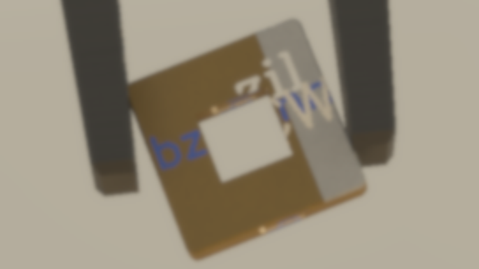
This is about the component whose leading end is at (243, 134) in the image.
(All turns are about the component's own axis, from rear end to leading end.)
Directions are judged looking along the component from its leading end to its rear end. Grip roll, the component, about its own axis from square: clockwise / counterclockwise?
Counterclockwise
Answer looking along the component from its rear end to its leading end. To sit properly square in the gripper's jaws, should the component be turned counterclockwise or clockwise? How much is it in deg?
14.5° counterclockwise
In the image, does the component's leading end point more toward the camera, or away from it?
Toward
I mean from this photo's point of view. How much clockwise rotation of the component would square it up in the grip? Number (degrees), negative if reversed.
14.5
